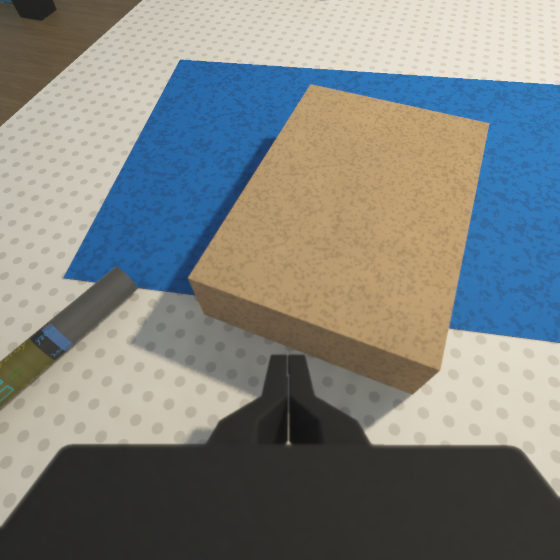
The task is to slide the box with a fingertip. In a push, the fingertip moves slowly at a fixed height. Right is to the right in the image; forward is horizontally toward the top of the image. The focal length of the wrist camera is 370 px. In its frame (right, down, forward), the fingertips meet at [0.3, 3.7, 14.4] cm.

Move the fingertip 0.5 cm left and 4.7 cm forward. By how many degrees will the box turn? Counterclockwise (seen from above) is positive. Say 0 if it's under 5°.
-9

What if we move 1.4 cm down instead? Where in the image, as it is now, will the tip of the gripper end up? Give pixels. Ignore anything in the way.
[288, 386]

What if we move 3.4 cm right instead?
[375, 375]
